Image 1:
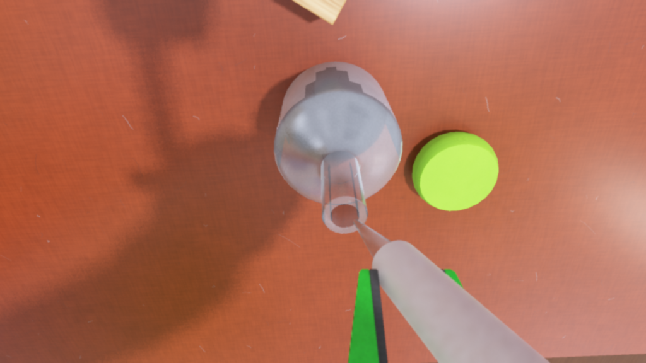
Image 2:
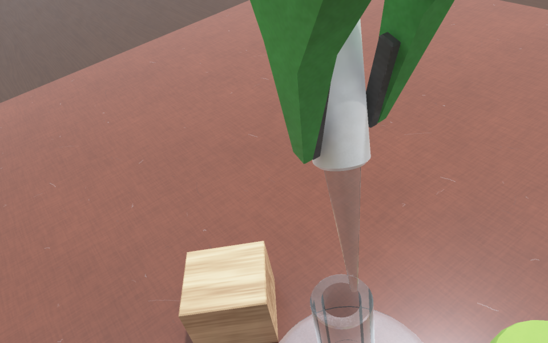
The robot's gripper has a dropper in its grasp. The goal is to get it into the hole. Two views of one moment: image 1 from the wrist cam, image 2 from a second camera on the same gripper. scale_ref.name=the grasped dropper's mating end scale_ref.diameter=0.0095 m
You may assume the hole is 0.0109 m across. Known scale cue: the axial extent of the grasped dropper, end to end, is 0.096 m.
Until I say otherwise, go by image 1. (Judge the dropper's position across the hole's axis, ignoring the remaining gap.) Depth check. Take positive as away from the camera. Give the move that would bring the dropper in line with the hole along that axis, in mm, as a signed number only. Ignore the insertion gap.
-1.6

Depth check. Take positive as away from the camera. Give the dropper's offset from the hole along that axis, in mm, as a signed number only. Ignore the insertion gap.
+1.6

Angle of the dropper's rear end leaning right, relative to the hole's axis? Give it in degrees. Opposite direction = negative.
14

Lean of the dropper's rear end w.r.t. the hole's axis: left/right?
Right

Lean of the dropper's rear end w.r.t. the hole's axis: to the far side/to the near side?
Near side

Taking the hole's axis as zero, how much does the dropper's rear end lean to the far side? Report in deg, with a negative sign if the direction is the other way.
-16

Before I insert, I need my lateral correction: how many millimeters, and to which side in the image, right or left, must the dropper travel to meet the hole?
3.7 mm, left
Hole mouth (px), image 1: (344, 216)
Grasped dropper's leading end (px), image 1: (355, 221)
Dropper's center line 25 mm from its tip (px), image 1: (379, 246)
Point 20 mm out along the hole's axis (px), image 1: (348, 251)
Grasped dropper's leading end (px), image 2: (354, 290)
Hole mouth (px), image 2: (341, 299)
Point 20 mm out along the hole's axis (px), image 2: (335, 253)
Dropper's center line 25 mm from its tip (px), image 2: (346, 206)
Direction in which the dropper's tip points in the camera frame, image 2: [0.14, 0.94, 0.32]
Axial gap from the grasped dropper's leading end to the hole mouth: 2.0 mm
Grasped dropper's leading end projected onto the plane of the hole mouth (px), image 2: (354, 294)
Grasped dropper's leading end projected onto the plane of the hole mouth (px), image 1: (355, 218)
